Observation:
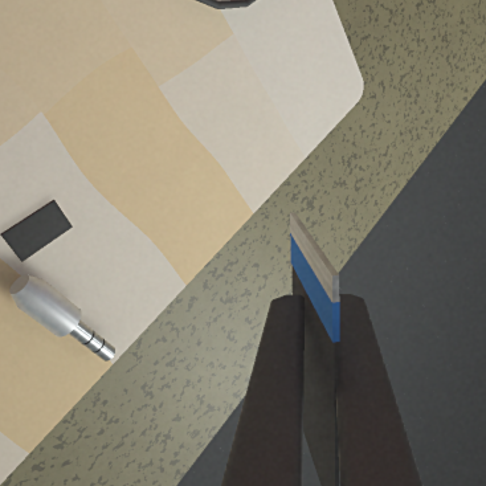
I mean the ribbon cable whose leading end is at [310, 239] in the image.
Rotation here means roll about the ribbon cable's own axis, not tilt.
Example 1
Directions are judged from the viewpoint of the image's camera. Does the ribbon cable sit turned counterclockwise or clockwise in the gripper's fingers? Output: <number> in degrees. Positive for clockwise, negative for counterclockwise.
-16
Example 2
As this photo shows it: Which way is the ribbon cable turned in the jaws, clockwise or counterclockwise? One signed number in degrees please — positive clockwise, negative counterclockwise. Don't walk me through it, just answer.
-16
